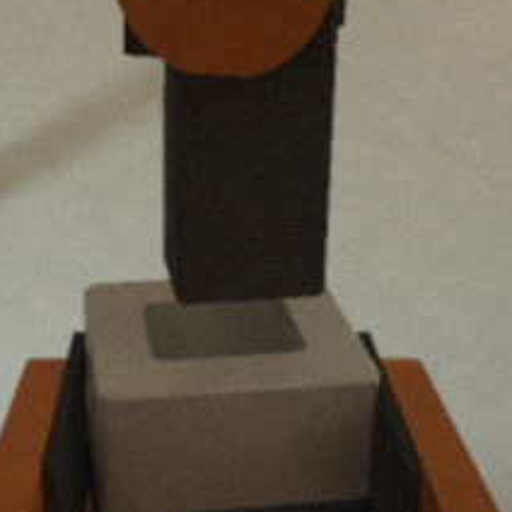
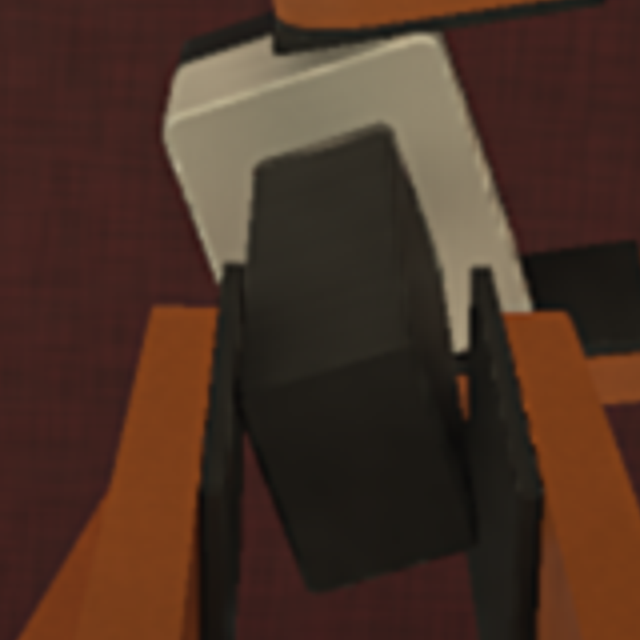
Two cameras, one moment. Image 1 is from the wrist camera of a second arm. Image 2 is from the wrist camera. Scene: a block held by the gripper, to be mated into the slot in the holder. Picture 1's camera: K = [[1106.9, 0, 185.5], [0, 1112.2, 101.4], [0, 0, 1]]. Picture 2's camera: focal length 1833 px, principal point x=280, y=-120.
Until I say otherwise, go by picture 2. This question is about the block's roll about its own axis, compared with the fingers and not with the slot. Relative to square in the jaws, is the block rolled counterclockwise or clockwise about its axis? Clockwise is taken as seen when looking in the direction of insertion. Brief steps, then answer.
Across its tip, its midline runs from x=287, y=252 to x=411, y=213
Square in the fingers, that would run from x=283, y=231 to x=414, y=233
So it's rolled about 20° counterclockwise
=> counterclockwise

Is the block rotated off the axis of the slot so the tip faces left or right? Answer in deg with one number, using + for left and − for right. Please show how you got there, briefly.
Tip at x=349, y=232
30 mm back along its center line: x=356, y=411
If it were straight, that would be at x=358, y=411
The difference has a component of 2.4 px left
At about 14.66 px/mm, that's 2.4 / 14.66 = 0.2 mm
Its tail end leans asin(0.2 / 30) = 0° that way
=> 0

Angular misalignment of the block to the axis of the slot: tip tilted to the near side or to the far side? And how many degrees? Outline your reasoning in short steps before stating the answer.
Tip at x=349, y=232
30 mm back along its center line: x=356, y=411
If it were straight, that would be at x=358, y=411
The difference has a component of 0.7 px to the far side
At about 13.38 px/mm, that's 0.7 / 13.38 = 0.1 mm
Its tail end leans asin(0.1 / 30) = 0° that way
=> 0 degrees

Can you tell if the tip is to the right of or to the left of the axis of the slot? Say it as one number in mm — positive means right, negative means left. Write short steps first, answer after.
Tip at x=349, y=232, slot at x=349, y=226
Gap along the axis ≈ 6.0 mm
Pushed straight in, it lands at x=347, y=204
Its miss has a component of 0.8 px left
Scale that way ≈ 11.43 px/mm
Offset = 0.8 / 11.43 = 0.1 mm
=> -0.1

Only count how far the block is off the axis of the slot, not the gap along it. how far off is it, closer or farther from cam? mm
closer, 2.1 mm
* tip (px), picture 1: x=241, y=277
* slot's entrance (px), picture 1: x=221, y=326
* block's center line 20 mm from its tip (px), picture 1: x=245, y=100
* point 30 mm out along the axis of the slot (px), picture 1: x=226, y=62
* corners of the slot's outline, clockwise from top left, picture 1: x=139, y=303, x=281, y=295, x=309, y=351, x=152, y=361
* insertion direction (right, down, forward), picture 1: [-0.01, 0.96, 0.29]
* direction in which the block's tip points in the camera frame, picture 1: [-0.01, 0.96, 0.29]
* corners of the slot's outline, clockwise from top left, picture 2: x=248, y=164, x=390, y=118, x=450, y=288, x=310, y=332
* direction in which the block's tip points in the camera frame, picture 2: [0.02, -0.22, 0.98]
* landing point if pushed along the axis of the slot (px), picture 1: x=239, y=327

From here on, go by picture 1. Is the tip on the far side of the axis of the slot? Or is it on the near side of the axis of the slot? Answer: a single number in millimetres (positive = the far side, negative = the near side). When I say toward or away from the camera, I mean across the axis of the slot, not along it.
-0.1
